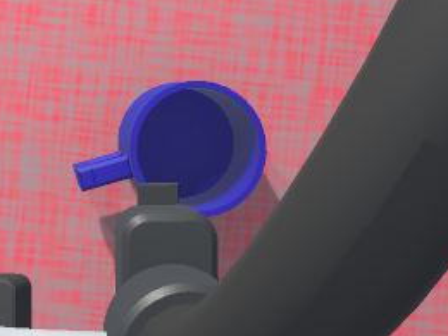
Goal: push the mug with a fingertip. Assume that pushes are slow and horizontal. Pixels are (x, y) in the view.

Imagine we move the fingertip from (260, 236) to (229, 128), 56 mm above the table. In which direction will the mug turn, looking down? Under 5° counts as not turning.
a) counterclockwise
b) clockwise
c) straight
a

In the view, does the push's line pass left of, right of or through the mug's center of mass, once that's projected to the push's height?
Right of it

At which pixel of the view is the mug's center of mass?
(175, 148)
